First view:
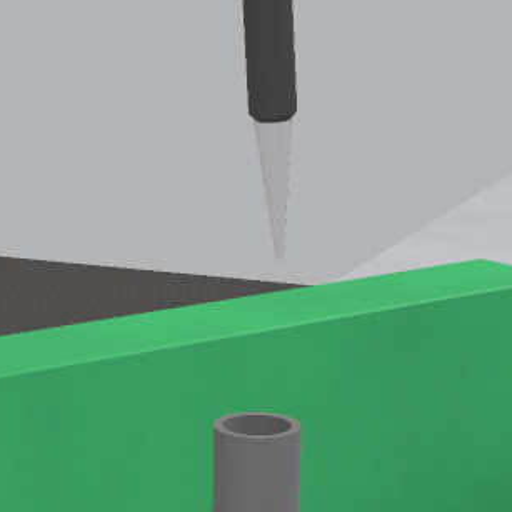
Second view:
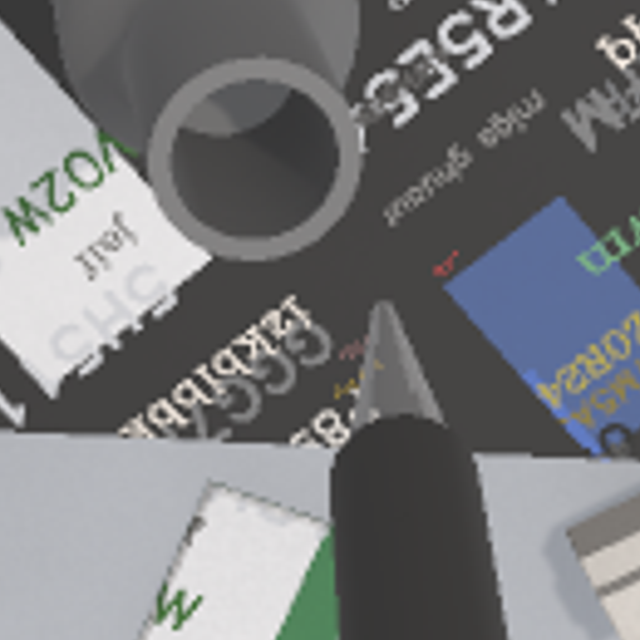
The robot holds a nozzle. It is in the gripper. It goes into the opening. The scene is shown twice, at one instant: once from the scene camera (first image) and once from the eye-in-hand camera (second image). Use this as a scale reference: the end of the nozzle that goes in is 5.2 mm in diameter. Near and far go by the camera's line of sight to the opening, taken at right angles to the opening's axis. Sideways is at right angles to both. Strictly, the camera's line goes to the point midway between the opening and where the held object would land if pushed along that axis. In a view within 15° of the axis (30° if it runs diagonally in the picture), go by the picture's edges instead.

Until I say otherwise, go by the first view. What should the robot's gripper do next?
Swing the nozzle's tail end 4° to the right and 5° away from the viewer, pivoting on its tip. Shift the nozzle 2.8 mm to the left and 2.9 mm toward the viewer. Then slide it straight in.
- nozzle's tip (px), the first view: (279, 258)
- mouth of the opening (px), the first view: (256, 424)
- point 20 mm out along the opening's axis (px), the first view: (259, 287)
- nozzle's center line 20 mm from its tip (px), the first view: (273, 118)
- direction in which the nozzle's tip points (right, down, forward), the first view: [0.09, 0.95, 0.31]
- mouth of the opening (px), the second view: (254, 160)
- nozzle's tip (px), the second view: (383, 310)
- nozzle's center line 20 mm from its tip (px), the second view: (403, 474)
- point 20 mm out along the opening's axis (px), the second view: (296, 282)
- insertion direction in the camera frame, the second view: [0.00, -0.31, 0.95]
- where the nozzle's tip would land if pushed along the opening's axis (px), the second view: (323, 163)
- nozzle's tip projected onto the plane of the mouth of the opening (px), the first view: (276, 419)
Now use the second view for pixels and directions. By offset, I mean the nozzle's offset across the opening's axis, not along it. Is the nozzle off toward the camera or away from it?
away
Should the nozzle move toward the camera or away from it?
toward
